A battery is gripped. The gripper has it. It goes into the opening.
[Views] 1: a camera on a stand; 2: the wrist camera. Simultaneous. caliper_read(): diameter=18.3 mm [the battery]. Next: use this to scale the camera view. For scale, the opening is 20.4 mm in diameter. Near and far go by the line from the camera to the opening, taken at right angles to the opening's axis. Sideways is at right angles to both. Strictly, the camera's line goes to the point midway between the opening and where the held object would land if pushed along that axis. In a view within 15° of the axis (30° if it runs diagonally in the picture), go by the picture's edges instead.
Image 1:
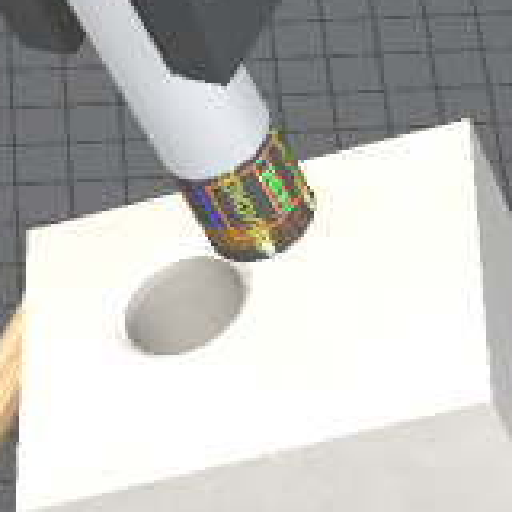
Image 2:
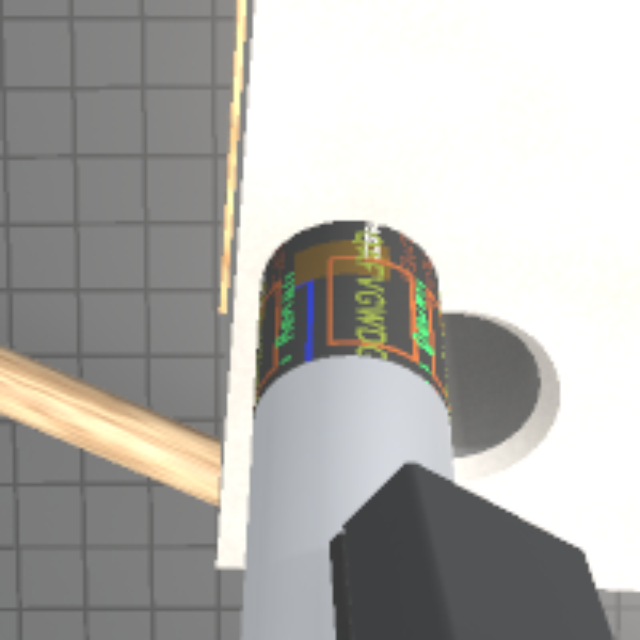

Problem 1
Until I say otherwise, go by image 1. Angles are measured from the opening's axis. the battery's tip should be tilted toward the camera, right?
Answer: no
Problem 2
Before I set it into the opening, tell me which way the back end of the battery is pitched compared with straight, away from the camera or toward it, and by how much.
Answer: Away from the camera by 2°
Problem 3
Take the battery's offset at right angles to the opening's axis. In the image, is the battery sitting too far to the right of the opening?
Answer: Yes
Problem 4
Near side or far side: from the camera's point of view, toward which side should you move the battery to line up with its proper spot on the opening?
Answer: Near side
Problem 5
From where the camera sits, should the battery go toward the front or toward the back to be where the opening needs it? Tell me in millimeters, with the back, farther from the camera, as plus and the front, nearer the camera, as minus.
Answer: -6.0 mm
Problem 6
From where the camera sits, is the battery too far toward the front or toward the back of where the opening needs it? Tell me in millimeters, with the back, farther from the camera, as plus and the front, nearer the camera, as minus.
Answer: +6.0 mm
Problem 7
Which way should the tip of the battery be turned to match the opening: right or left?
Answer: Left
